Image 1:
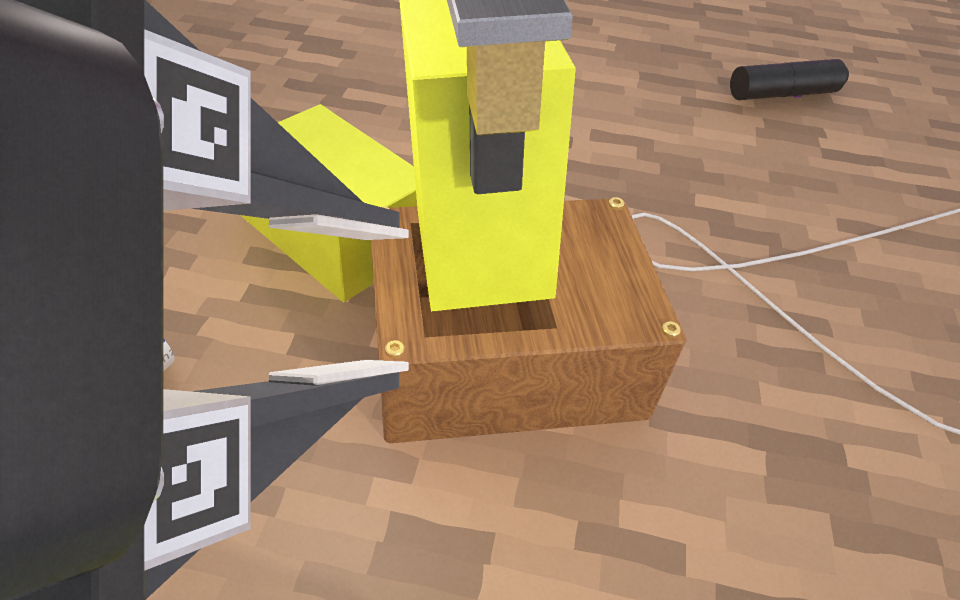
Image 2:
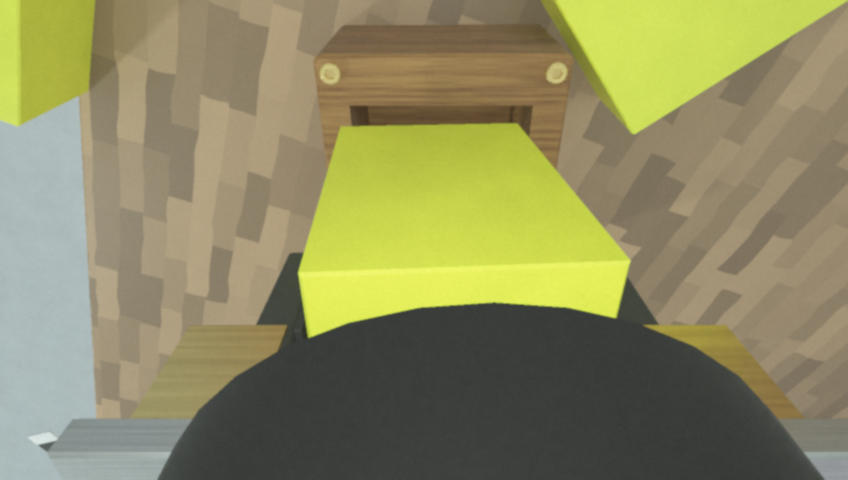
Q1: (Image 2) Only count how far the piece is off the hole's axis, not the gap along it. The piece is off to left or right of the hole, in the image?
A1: Left

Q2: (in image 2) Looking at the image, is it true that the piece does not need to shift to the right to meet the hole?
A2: No

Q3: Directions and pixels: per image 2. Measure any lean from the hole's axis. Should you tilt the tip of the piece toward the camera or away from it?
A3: toward

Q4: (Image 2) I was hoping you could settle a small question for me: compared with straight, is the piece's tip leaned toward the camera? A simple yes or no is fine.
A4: No

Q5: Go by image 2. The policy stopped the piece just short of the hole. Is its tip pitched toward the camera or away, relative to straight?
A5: Its tip is pitched away from the camera.

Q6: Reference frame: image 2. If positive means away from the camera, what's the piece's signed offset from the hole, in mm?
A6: -1 mm

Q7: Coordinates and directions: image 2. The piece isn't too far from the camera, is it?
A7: No, it isn't.

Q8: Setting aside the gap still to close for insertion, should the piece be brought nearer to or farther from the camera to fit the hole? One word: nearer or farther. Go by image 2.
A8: farther

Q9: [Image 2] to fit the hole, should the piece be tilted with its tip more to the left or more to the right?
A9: right
